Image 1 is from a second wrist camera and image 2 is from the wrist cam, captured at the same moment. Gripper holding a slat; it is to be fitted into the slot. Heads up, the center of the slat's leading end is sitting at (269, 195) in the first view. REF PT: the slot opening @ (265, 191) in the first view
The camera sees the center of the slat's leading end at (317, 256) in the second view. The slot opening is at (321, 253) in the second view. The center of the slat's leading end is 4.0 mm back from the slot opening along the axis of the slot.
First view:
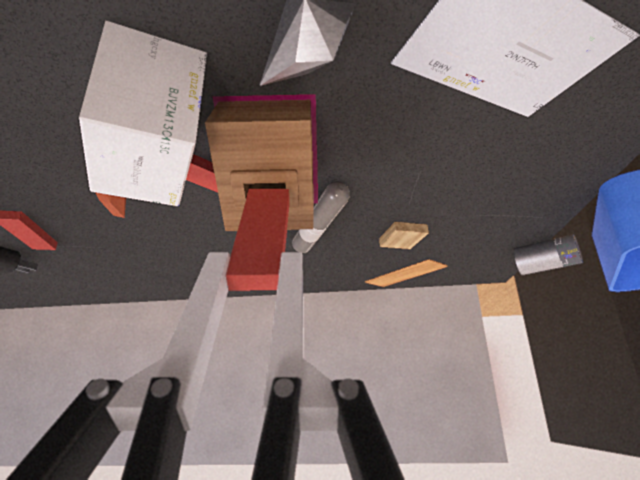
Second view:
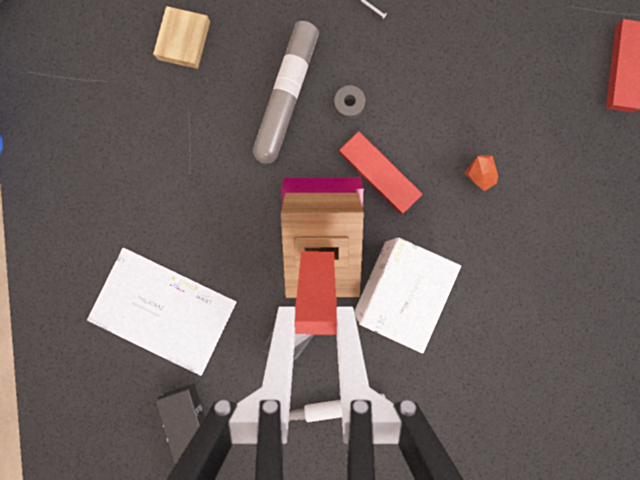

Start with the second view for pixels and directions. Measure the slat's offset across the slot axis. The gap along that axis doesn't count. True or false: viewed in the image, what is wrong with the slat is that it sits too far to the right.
False

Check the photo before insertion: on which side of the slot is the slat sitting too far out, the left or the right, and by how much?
The left, 2.4 mm

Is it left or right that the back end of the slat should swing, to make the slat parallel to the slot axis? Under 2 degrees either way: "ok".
ok
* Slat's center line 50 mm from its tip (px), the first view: (257, 264)
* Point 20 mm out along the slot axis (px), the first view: (260, 213)
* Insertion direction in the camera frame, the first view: [-0.01, -0.58, 0.81]
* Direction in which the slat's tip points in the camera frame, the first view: [-0.01, -0.58, 0.81]
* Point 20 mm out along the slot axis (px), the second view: (321, 272)
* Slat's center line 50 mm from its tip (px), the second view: (316, 313)
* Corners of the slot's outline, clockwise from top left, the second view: (304, 247), (339, 247), (338, 259), (304, 260)
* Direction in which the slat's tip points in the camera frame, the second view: [0.01, -0.47, 0.88]
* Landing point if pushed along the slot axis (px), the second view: (317, 253)
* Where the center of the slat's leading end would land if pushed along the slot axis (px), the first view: (270, 191)
